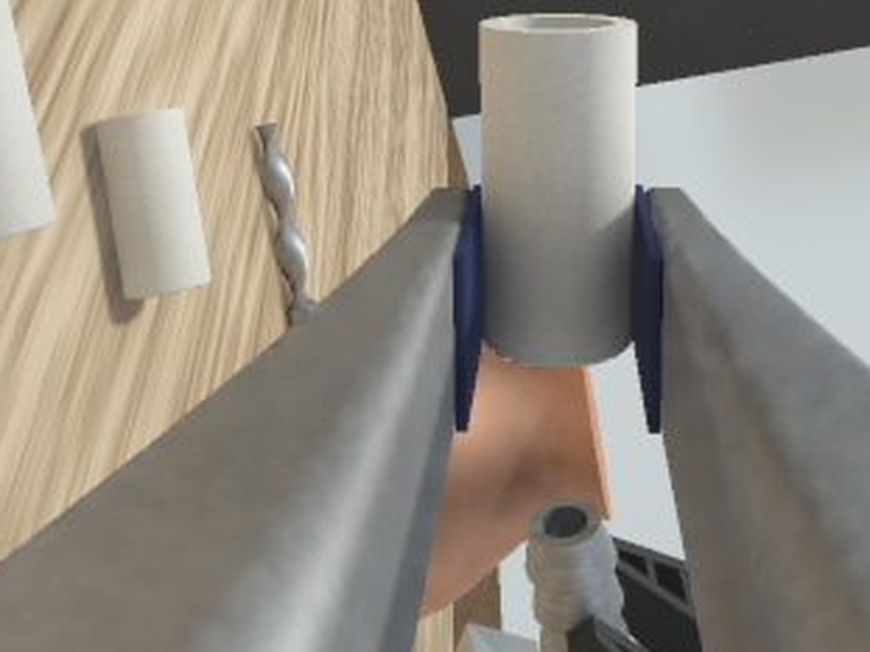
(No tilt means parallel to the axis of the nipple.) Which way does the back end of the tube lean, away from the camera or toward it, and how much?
Away from the camera, 6.4 degrees.
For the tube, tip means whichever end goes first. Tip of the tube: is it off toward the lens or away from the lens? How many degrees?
Toward the lens, 6.4°
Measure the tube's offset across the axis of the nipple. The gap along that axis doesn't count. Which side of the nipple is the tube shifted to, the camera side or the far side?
The camera side, 6.0 mm.
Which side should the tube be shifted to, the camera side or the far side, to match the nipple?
The far side, 6.0 mm.
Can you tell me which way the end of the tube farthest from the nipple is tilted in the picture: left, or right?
Right
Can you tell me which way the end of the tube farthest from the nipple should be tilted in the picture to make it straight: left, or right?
Left
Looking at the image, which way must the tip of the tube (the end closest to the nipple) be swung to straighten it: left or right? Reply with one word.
right
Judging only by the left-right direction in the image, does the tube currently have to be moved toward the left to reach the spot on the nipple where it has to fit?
Yes
